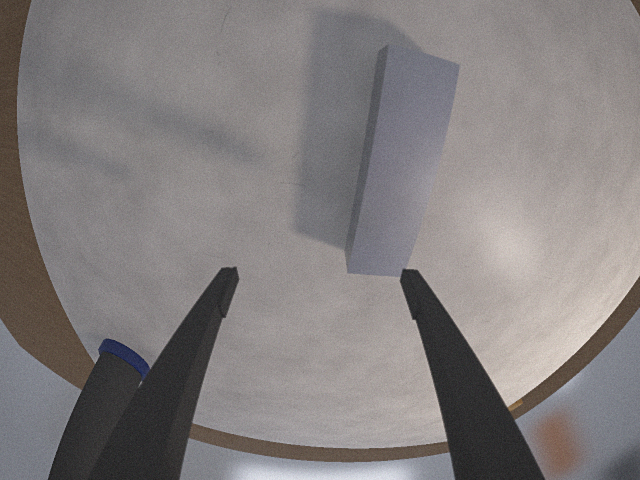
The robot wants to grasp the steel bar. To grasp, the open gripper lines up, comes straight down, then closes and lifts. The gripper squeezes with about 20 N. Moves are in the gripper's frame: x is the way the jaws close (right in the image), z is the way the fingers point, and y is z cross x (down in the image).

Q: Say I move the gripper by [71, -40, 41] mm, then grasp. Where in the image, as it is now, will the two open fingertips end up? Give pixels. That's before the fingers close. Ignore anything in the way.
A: [373, 172] and [493, 183]

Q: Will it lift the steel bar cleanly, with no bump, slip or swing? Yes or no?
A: No
